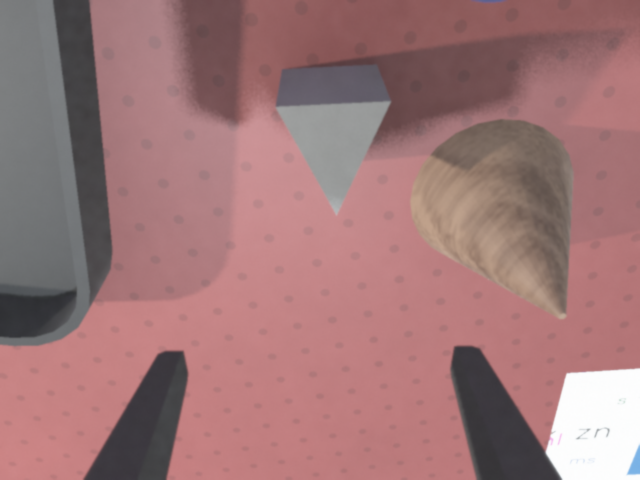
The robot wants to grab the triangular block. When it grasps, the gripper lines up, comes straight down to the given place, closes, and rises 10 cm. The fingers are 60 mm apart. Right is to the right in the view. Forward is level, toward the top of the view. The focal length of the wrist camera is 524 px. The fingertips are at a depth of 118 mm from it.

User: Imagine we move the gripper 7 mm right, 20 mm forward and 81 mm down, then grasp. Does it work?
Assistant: Yes
